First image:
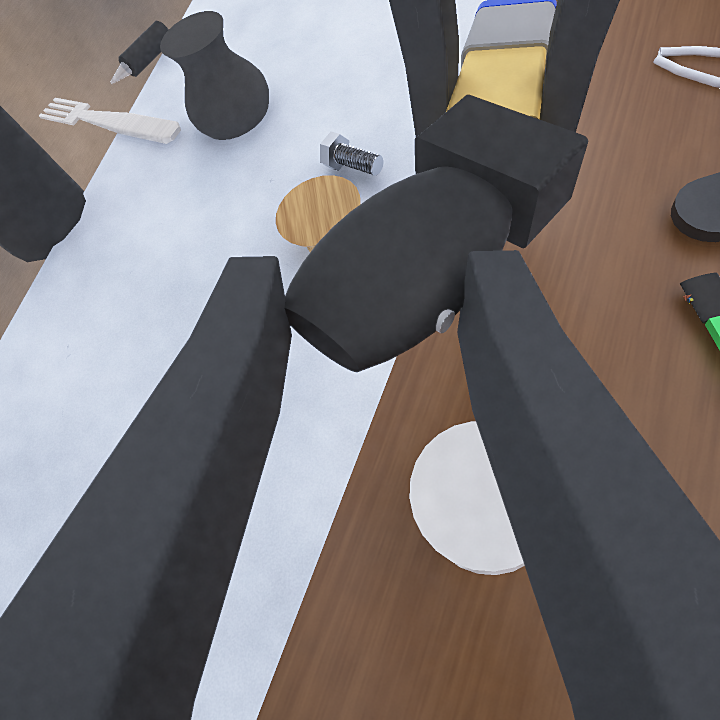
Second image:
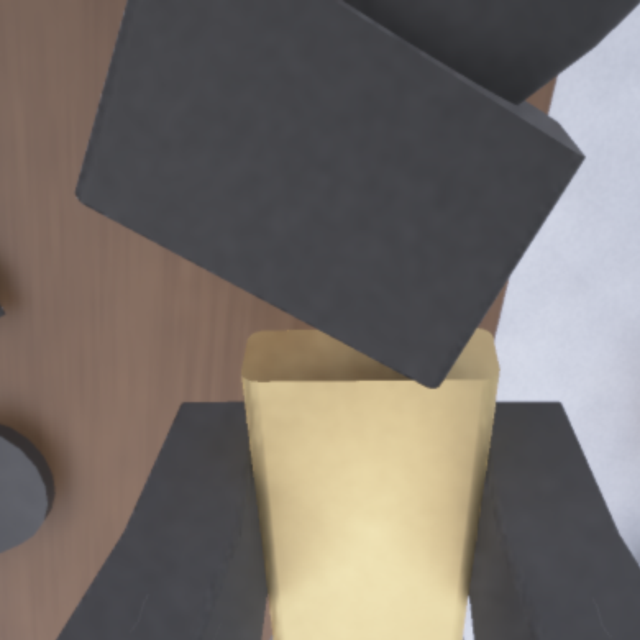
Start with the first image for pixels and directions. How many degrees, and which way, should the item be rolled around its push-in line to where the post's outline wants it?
6° counterclockwise.

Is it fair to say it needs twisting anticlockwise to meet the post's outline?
Yes

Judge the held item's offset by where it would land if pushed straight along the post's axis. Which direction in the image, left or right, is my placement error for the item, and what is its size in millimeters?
Right, 7.5 mm

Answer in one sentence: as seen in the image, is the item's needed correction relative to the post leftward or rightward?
Its needed correction is leftward.

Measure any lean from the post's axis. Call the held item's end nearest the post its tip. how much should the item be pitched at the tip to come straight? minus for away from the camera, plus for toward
-10°

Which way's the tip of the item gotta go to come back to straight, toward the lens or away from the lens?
Away

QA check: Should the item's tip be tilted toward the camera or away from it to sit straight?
The tip should be tilted 10° away from the camera.

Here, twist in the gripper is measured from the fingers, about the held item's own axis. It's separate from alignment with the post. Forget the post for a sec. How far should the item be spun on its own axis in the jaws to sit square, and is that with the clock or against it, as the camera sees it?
7 degrees with the clock

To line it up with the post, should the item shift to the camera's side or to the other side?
the other side

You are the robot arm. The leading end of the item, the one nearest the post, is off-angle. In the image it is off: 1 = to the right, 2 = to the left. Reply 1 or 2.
1

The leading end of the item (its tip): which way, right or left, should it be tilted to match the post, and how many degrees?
Left, 27°

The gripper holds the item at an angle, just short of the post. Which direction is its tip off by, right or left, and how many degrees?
Right, 27 degrees
